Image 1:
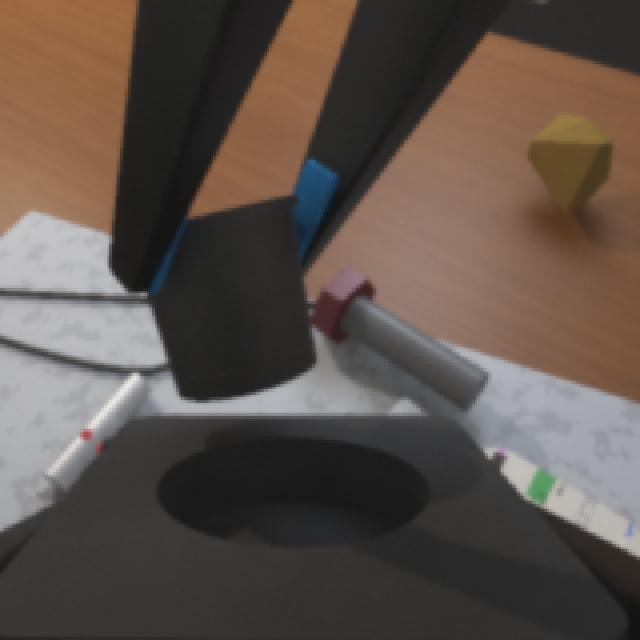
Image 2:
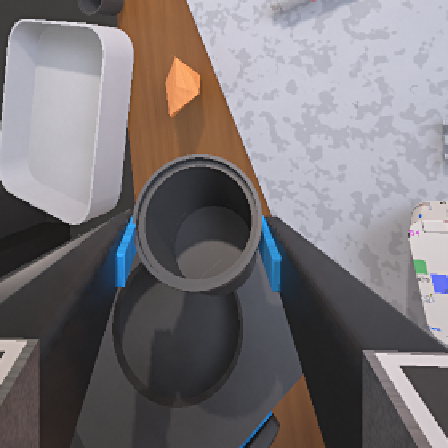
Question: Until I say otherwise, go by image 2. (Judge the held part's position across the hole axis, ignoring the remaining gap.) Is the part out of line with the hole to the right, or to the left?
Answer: right
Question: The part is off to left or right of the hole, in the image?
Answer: Right
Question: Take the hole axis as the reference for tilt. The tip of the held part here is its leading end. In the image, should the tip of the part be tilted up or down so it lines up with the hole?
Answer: up
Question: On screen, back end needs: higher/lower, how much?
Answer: Lower, 7°
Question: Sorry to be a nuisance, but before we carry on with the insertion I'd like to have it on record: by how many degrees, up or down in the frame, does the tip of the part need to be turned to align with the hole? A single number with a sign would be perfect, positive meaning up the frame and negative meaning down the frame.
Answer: +7°
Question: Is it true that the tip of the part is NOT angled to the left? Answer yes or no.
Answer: yes
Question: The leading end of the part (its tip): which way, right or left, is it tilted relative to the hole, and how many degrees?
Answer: Right, 11°
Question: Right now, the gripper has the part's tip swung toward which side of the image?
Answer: Right
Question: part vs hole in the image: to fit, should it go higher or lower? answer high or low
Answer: low
